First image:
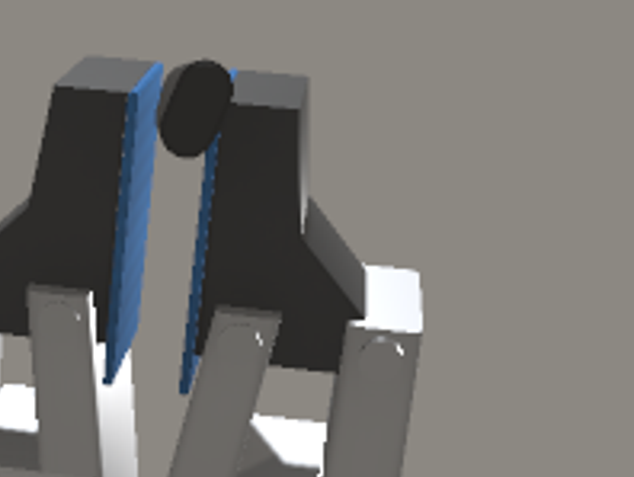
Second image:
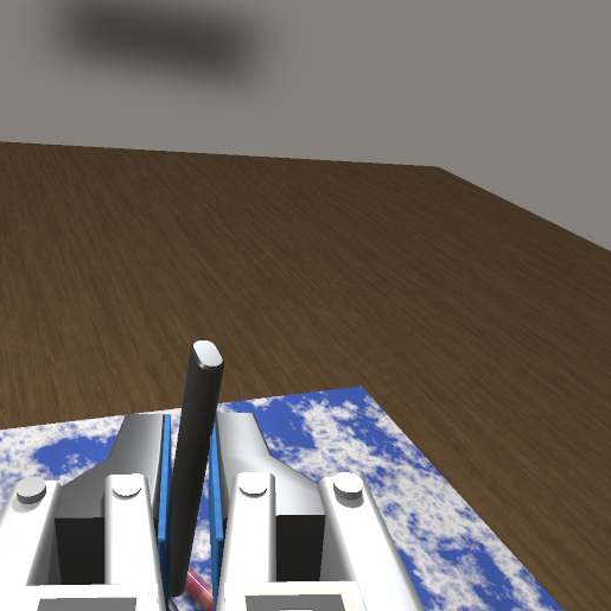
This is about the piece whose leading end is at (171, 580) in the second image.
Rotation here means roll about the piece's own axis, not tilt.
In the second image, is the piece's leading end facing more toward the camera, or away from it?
Away

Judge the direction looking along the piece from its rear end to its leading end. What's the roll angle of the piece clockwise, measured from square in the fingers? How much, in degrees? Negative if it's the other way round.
-18

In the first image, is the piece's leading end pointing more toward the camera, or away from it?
Toward
